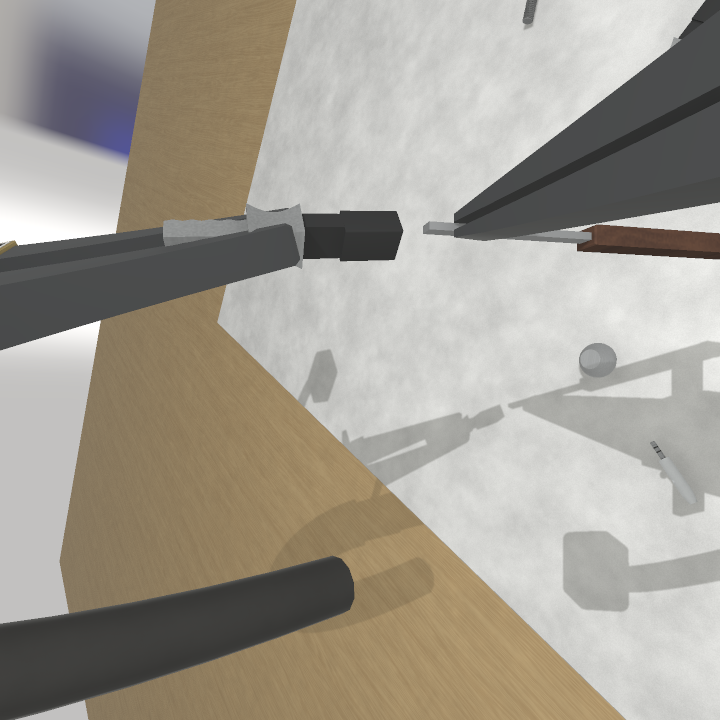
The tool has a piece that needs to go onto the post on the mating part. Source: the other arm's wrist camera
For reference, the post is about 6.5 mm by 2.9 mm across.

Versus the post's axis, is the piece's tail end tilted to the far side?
no
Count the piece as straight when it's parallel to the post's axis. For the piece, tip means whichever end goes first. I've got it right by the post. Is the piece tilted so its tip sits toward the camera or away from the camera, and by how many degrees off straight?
Tip away from the camera, 2°
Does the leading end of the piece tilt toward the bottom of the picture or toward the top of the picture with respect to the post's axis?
up
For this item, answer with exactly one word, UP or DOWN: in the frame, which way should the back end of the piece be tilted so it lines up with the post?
UP
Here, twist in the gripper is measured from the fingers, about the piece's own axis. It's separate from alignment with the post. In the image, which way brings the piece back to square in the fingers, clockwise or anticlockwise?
anticlockwise
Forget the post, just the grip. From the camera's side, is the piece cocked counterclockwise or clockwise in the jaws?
clockwise
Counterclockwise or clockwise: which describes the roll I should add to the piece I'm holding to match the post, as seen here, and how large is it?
Clockwise, 34°.
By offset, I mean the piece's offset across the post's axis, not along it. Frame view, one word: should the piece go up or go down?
up
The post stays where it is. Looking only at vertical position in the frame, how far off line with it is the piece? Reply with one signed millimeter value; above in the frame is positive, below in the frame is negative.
-4 mm
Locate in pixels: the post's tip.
(426,227)
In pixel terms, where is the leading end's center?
(395,235)
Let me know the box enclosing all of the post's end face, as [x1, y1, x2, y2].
[422, 221, 429, 234]
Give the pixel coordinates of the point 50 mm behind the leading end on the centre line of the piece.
(256,237)
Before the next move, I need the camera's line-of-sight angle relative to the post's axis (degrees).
70°
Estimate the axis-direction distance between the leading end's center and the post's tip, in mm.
11 mm
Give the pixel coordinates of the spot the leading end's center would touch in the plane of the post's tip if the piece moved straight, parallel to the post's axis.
(425,237)
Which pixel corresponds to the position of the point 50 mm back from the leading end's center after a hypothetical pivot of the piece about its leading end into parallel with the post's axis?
(255,227)
